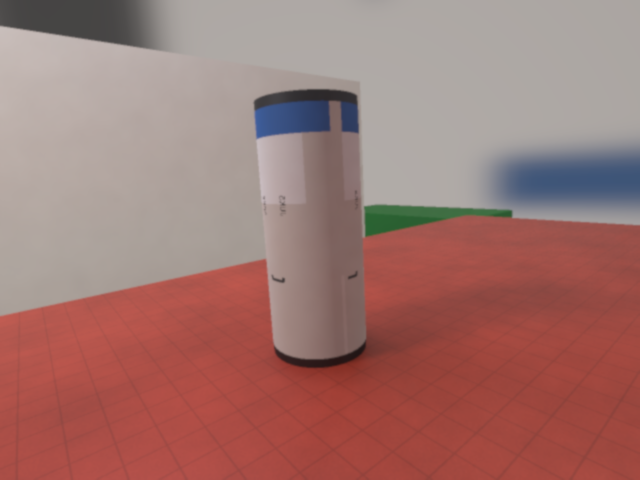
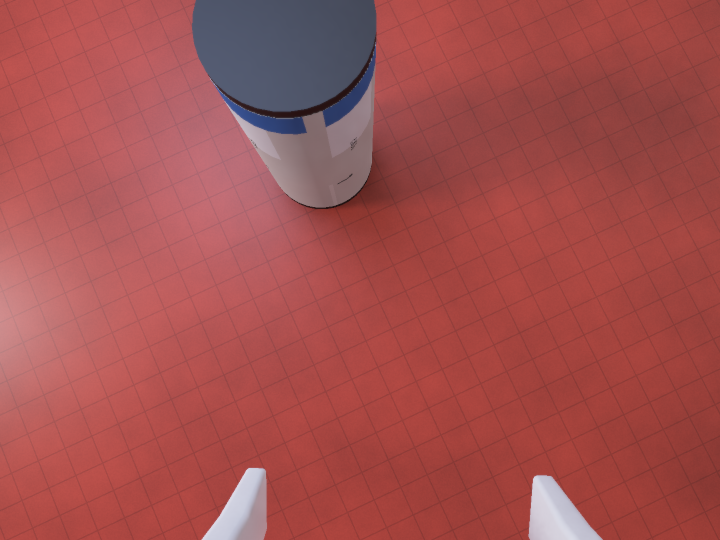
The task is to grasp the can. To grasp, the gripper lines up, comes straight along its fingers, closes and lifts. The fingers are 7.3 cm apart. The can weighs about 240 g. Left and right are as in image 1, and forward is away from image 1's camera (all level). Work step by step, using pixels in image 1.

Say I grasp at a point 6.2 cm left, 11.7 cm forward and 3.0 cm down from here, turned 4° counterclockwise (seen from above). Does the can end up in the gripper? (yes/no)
Open fingertips: [242, 180] and [379, 172]
Their height above the table: 9.6 cm
Way in: clear.
The fingers overlap it by 4.2 cm from their tips.
Width at the pads: 5.2 cm
Once gripped, the pads press on it head-on.
Weight: about 240 g
Center of mass: [313, 229]
The pads can hold that.
Answer: yes
